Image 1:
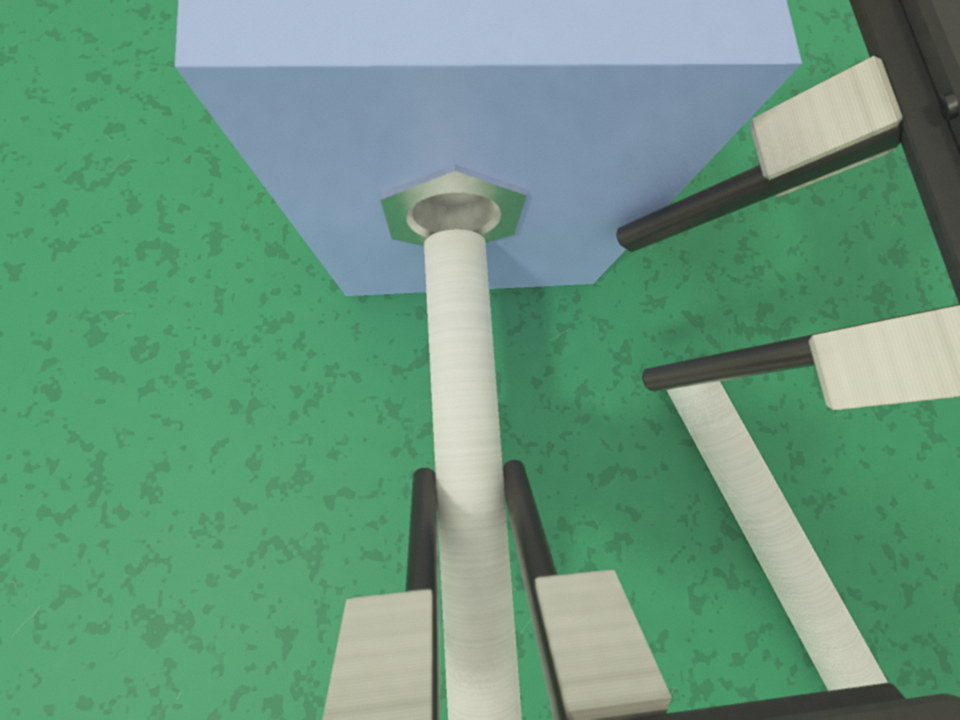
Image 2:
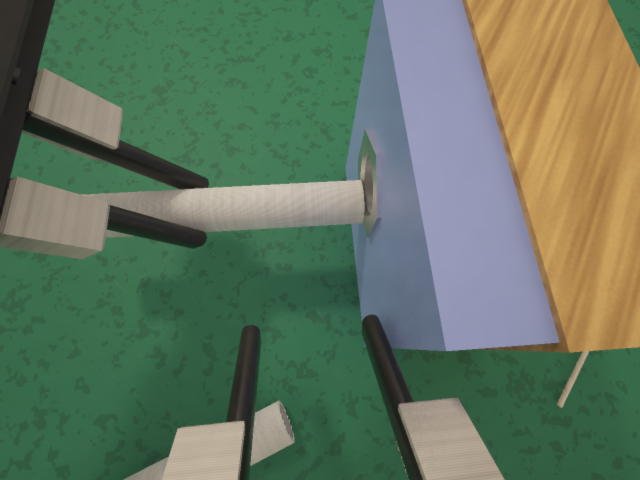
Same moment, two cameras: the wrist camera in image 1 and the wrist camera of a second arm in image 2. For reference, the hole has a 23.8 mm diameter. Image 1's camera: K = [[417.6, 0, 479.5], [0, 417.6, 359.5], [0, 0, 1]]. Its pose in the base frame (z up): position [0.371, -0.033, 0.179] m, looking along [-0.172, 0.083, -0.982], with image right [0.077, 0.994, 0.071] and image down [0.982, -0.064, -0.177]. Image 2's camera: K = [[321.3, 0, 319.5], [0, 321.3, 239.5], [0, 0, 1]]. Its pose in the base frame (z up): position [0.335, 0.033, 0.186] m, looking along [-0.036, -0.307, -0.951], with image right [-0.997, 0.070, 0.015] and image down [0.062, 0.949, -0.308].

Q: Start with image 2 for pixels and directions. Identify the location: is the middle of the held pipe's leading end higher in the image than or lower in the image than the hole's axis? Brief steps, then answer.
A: Leading end at (360, 201), hole at (366, 185)
Gap along the axis ≈ 0.2 mm
Pushed straight in, it lands at (361, 201)
Its miss has a component of 16.4 px down in the image
Scale that way ≈ 2.32 px/mm
Offset = 16.4 / 2.32 = 7.1 mm
So: Lower
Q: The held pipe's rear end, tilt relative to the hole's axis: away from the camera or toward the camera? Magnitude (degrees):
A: Away, 1 deg
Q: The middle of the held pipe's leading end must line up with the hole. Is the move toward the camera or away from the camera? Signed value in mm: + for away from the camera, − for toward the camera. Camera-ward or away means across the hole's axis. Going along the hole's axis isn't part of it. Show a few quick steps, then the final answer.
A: Image 2: leading end at (360, 201), hole at (366, 185)
Image 1: leading end at (454, 244), hole at (454, 219)
Let g be the gap along the axis, d the offset away from image 2's camera, and s the offset downward in image 2
s ≈ 7.1 mm
In image 2 it looks 2.8 mm out along the axis: 0.98 g + 0.19 d = 2.8
In image 1 it looks -0.4 mm across the axis (right is positive): -0.47 d + 0.88 s = -0.4
Solving: g = 0.1 mm, d = 14.1 mm
So: -14.1
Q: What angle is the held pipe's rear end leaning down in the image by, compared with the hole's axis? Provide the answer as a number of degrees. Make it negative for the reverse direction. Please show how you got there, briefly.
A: Leading end at (360, 201)
50 mm back along its center line: (251, 207)
If it were straight, that would be at (250, 208)
The difference has a component of 0.4 px up in the image
At about 2.22 px/mm, that's 0.4 / 2.22 = 0.2 mm
Its rear end leans asin(0.2 / 50) = 0° that way
So: 0
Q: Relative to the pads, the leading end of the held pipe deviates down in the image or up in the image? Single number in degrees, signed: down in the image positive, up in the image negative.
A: 0
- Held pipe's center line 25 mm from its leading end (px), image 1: (459, 318)
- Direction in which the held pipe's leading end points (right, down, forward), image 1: [-0.07, -0.98, 0.17]
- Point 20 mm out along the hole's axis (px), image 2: (317, 187)
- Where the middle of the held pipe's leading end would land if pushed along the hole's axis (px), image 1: (454, 243)
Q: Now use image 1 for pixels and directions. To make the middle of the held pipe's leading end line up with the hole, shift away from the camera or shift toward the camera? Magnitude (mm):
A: Toward, 15.6 mm
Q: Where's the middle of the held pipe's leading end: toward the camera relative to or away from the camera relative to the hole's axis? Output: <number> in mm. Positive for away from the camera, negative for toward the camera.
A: 15.6
